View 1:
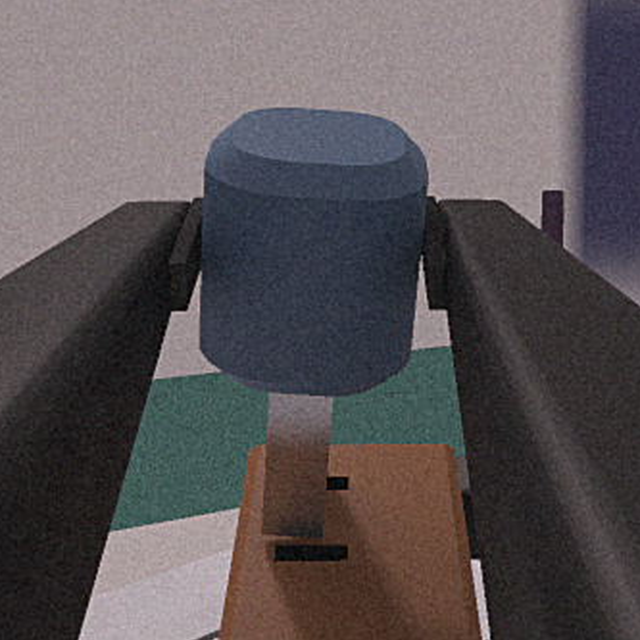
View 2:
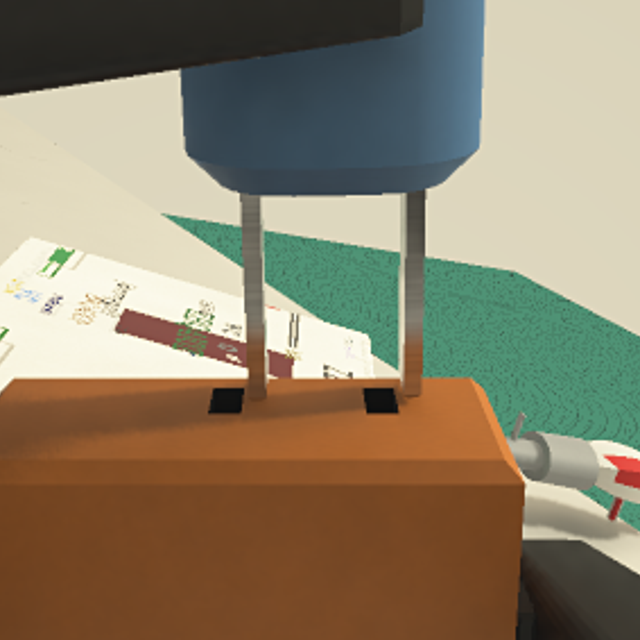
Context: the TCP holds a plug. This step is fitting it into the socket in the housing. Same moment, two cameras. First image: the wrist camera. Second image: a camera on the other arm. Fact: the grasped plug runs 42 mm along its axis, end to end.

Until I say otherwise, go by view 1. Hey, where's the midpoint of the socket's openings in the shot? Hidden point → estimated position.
(313, 516)

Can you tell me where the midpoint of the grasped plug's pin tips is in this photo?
(295, 498)

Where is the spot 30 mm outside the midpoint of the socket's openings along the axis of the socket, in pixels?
(308, 255)

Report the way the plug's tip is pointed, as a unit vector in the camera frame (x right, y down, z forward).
[-0.07, 0.94, 0.34]

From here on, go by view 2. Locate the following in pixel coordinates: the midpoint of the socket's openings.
(303, 400)

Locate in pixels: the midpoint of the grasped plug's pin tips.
(334, 387)

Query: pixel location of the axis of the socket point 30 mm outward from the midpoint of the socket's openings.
(304, 10)

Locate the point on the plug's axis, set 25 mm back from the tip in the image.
(330, 75)

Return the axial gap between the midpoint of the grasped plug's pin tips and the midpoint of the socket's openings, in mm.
0.5 mm

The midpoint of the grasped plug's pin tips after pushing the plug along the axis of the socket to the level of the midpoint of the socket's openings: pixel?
(334, 393)

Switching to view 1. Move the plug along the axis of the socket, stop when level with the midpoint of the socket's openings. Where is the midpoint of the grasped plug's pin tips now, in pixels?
(295, 502)

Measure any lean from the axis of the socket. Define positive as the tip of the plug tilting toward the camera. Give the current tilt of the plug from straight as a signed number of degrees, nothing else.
-2

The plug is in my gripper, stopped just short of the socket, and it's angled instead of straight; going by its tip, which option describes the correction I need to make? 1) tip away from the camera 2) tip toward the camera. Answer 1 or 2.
2

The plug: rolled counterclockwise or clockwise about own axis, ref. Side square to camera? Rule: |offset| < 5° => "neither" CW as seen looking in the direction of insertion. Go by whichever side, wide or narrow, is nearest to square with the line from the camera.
neither

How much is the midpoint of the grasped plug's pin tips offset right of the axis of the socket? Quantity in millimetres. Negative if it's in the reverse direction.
-2.0

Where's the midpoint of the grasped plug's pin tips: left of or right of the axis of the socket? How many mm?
Left, 2.0 mm

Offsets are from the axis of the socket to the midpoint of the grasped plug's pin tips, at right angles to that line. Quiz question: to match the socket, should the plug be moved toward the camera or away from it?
Toward it

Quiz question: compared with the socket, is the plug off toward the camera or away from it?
Away from it

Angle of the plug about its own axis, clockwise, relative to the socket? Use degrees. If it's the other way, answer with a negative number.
0

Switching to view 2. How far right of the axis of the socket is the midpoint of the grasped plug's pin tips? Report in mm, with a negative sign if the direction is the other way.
2.5

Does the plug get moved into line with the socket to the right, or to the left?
left

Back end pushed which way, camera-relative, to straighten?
Away from the camera.

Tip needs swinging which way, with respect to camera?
Toward the camera.
